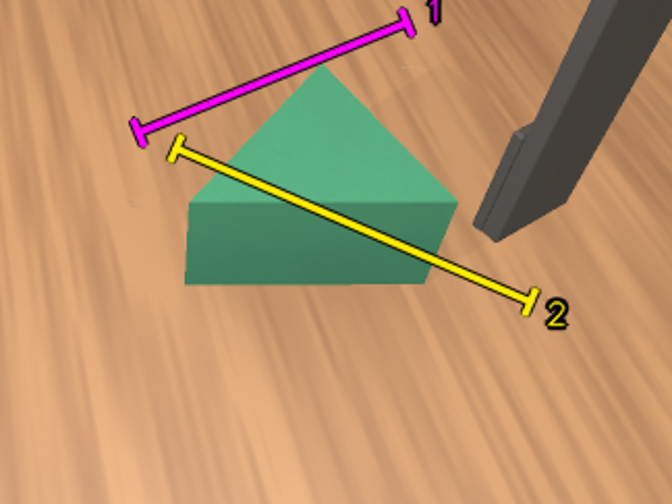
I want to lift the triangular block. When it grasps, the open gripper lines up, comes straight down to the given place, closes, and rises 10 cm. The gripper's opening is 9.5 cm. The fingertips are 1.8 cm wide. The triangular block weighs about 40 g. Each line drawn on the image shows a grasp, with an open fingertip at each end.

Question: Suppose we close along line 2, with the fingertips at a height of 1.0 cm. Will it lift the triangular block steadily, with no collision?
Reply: Yes
